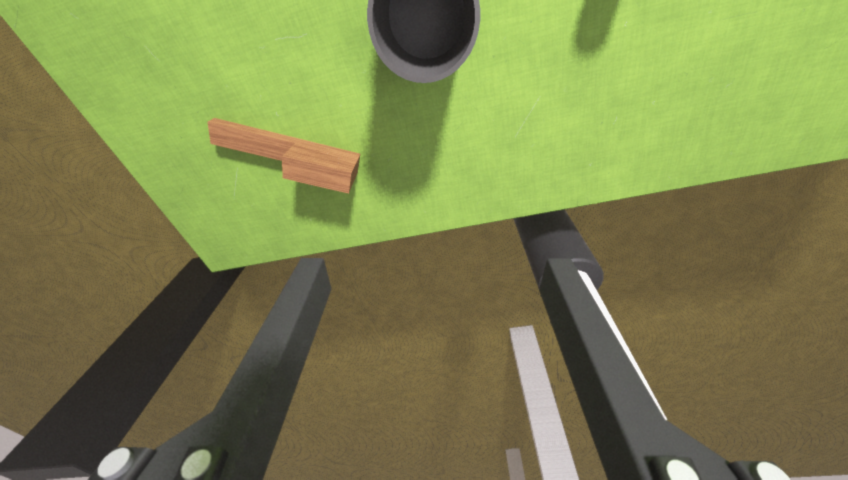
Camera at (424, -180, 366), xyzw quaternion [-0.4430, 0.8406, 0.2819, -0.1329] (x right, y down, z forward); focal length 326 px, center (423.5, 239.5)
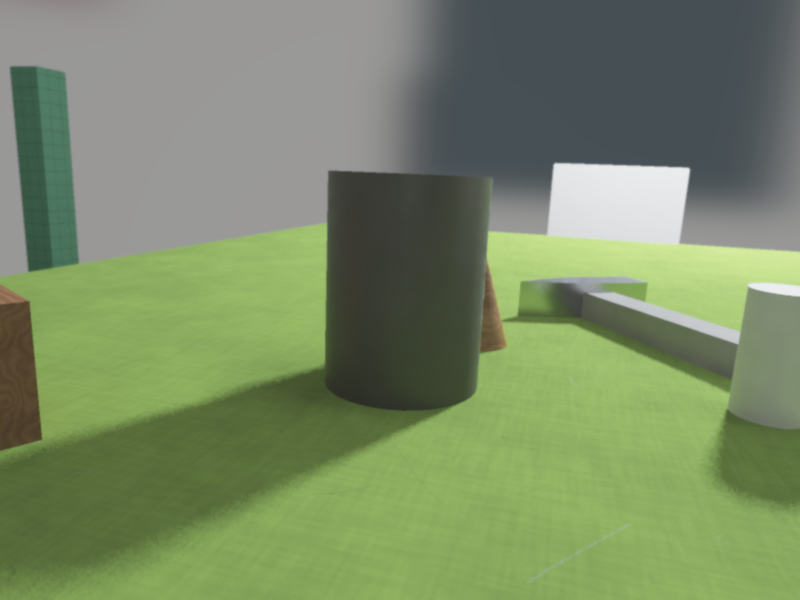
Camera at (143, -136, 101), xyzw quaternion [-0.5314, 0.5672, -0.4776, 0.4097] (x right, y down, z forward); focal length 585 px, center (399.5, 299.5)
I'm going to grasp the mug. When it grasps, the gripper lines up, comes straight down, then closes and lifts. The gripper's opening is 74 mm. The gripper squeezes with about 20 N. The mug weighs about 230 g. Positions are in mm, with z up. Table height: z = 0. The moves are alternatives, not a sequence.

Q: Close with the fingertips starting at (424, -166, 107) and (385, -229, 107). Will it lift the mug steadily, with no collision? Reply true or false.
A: false

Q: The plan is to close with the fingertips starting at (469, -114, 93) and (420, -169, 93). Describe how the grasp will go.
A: It's held firmly, and lifts cleanly.

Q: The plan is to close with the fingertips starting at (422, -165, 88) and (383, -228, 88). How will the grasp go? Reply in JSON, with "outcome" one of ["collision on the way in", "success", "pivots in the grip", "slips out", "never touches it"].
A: {"outcome": "success"}
